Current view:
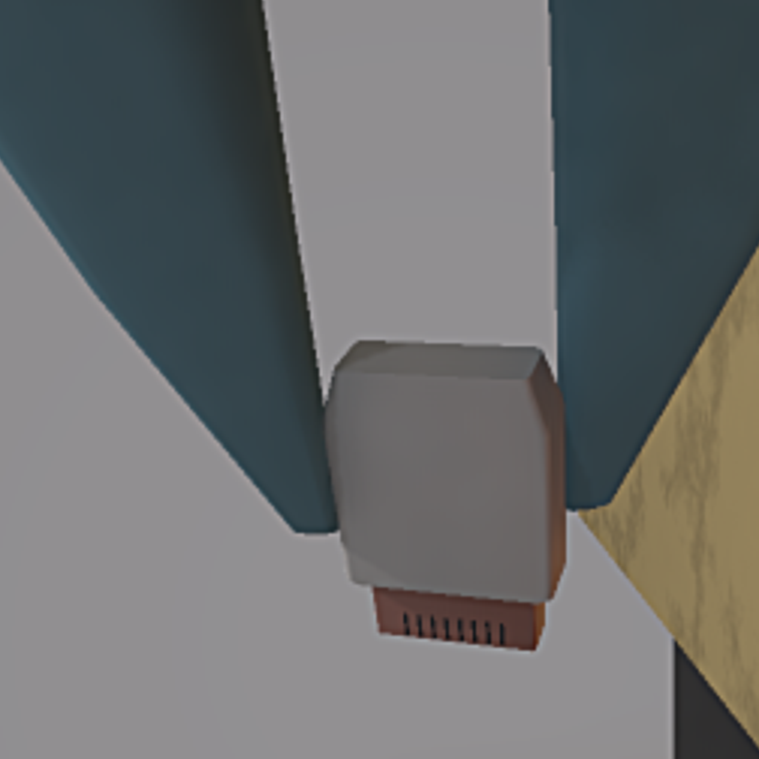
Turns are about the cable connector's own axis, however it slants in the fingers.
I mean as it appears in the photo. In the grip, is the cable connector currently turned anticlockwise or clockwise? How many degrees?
Clockwise, 18°
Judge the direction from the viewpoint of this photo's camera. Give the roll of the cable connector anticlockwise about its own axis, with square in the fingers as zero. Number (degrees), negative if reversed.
-18
